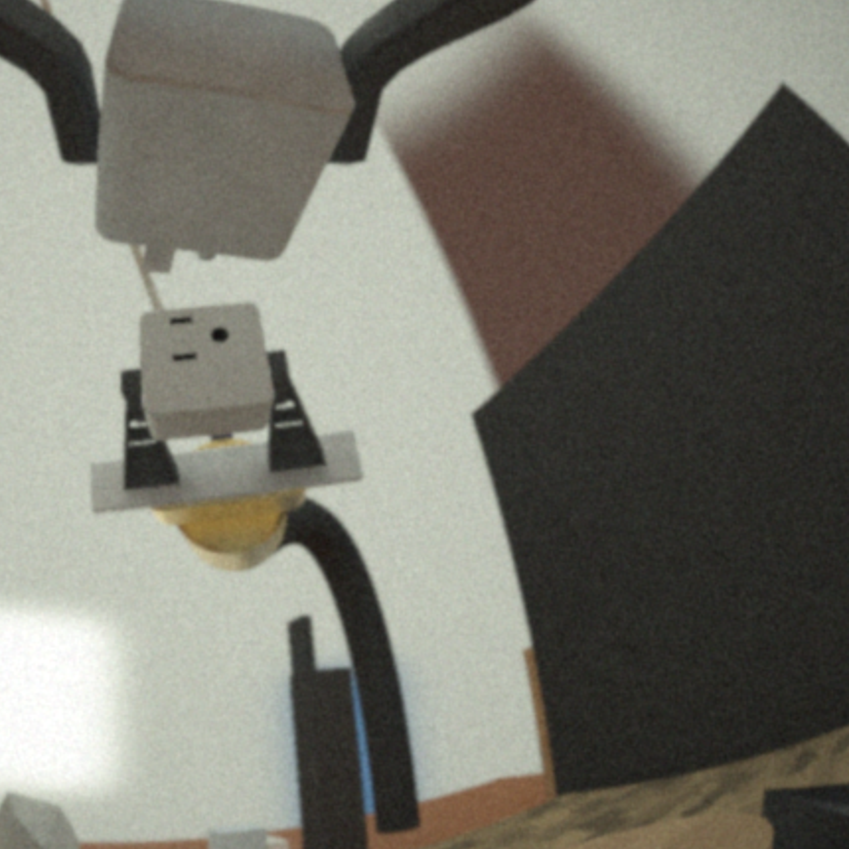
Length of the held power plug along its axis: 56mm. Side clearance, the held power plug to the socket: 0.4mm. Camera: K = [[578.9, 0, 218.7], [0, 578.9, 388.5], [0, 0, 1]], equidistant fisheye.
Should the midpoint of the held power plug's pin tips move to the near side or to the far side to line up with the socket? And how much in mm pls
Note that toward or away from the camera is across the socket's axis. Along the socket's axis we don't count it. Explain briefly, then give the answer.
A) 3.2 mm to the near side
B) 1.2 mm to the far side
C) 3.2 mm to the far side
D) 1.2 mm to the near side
Tip at (179, 251), socket at (200, 336)
Gap along the axis ≈ 43.6 mm
Pushed straight in, it lands at (188, 347)
Its miss has a component of 9.3 px to the near side
Scale that way ≈ 2.92 px/mm
Offset = 9.3 / 2.92 = 3.2 mm
Final answer: C
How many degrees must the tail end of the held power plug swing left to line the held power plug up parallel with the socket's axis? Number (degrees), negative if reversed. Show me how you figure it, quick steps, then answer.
Tip at (179, 251)
50 mm back along its center line: (225, 70)
If it were straight, that would be at (164, 63)
The difference has a component of 60.2 px right
At about 6.1 px/mm, that's 60.2 / 6.1 = 9.9 mm
Its tail end leans asin(9.9 / 50) = 11° that way, so its tip points left
Final answer: 11
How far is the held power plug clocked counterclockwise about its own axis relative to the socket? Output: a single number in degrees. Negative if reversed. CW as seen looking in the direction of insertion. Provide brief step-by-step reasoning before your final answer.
Across its tip, its midline runs from (144, 247) to (215, 255)
Matched to the socket, that would run from (144, 250) to (214, 252)
So it's rolled about 6° clockwise
Final answer: -6
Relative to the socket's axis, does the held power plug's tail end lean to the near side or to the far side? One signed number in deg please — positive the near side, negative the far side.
2
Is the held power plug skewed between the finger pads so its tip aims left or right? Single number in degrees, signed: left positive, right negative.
12
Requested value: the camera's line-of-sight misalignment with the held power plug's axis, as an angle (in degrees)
39 degrees
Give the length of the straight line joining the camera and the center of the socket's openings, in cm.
17.1 cm
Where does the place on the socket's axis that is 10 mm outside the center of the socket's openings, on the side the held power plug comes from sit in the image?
(198, 318)
